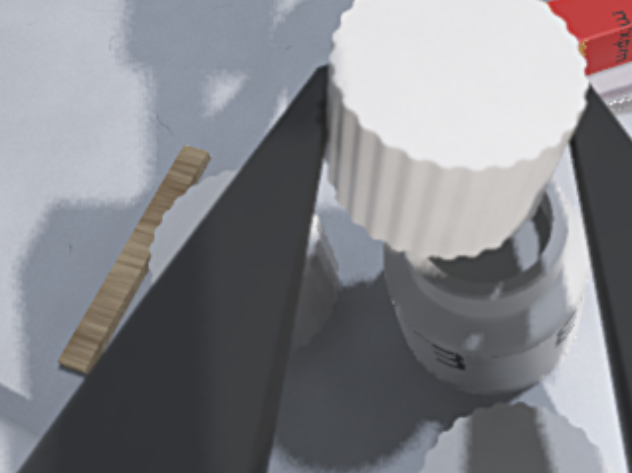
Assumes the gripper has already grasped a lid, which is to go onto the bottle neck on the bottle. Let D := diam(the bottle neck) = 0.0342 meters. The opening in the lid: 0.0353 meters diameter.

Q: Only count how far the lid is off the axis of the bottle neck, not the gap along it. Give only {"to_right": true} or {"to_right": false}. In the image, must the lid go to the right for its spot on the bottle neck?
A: {"to_right": true}
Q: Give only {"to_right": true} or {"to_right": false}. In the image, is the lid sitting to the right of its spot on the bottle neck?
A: {"to_right": false}
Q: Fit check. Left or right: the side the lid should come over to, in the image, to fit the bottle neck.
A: Right
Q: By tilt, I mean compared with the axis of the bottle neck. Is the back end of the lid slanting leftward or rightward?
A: It slants rightward.
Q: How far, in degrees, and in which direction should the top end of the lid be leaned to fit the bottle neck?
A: 12° to the left
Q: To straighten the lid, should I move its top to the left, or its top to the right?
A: Top to the left
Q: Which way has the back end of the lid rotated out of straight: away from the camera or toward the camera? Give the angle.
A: Away from the camera, 2°
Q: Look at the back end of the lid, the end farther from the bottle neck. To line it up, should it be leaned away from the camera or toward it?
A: Toward it
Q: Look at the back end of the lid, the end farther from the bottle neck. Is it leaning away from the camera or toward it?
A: Away
